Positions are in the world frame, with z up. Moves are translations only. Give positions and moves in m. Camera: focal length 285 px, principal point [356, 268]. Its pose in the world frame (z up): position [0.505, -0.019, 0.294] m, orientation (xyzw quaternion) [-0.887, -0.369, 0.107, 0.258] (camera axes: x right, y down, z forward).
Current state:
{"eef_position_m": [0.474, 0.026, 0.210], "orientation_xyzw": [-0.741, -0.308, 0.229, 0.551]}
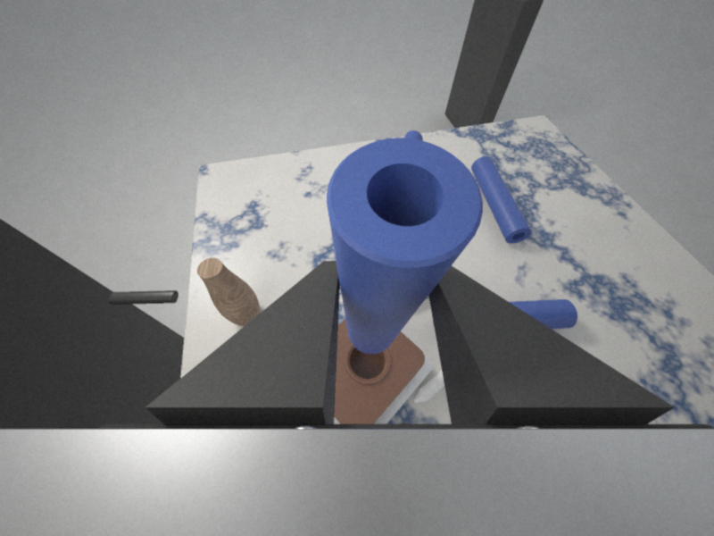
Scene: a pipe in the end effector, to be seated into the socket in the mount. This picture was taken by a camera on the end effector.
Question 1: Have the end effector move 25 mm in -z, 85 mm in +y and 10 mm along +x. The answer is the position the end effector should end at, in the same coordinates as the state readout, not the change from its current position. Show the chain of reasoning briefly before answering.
Now at [0.474, 0.026, 0.210]
Move by [0.010, 0.085, -0.025]
x: 0.474 + 0.010 = 0.484
y: 0.026 + 0.085 = 0.111
z: 0.210 - 0.025 = 0.185
Final answer: [0.484, 0.111, 0.185]
